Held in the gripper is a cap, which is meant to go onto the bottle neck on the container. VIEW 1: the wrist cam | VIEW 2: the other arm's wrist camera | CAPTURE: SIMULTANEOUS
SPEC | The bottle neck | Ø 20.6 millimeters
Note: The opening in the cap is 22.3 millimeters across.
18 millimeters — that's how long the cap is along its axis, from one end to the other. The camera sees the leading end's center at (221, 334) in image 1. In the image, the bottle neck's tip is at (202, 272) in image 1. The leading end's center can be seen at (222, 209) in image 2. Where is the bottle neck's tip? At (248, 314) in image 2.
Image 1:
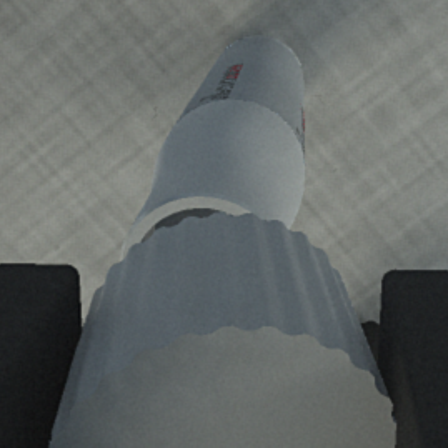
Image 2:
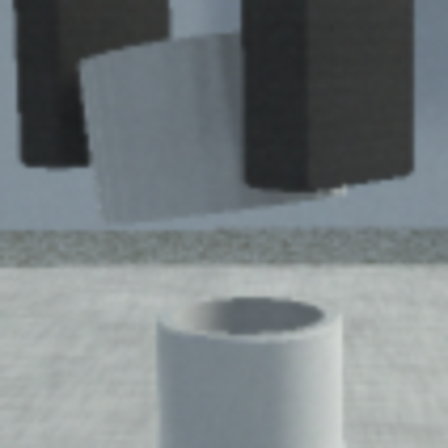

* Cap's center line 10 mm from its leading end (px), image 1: (225, 409)
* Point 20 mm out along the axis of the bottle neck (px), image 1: (167, 394)
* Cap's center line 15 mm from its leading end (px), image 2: (205, 76)
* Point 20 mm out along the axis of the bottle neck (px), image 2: (245, 135)
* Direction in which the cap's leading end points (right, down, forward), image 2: [0.13, 0.99, 0.01]
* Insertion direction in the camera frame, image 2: [0.02, 0.99, 0.12]
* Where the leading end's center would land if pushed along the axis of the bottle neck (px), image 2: (224, 309)
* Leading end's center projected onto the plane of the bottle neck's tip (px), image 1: (233, 273)
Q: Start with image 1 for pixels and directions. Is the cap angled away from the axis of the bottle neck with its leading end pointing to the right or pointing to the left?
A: Left
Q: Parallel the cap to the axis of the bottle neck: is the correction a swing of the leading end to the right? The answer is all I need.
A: Yes
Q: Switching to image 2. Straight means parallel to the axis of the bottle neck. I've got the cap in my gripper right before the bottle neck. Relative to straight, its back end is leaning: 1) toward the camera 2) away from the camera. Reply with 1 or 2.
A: 2
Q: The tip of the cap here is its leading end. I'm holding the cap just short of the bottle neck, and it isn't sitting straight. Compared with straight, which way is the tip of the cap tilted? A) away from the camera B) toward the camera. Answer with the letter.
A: B
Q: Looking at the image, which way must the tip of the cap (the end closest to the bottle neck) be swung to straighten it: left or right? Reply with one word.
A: left
